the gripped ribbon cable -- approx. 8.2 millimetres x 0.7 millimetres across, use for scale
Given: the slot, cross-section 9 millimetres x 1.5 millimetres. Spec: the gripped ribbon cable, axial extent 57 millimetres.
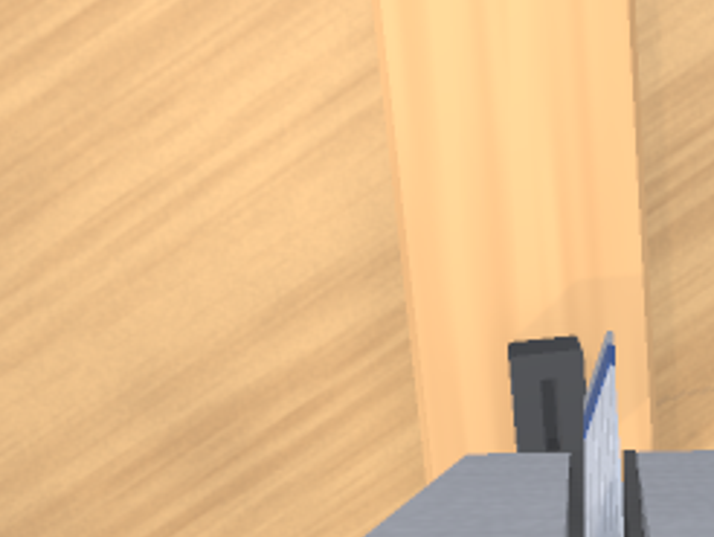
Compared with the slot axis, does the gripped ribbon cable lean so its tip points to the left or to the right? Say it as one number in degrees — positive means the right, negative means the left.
7

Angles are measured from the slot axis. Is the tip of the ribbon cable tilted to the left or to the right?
The tip is tilted to the right.

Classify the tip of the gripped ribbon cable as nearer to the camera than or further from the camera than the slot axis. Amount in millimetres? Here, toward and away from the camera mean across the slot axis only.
9.2 mm nearer

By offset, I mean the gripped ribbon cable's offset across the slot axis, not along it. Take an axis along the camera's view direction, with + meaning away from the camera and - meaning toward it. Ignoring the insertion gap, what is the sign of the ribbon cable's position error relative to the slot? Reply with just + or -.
-

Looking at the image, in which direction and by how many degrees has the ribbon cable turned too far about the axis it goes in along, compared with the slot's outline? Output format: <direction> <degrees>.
clockwise 21

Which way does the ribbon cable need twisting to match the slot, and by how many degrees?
Counterclockwise, 21°

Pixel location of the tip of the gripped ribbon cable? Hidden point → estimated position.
[598, 366]

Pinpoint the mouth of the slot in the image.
[551, 417]

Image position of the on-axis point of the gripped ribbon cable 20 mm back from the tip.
[600, 447]

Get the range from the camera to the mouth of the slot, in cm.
13.6 cm

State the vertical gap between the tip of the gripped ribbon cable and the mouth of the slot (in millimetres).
12.2

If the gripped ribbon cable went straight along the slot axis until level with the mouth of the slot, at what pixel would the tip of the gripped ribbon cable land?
[584, 329]

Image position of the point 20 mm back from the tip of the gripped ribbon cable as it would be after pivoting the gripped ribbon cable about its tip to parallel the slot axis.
[629, 446]
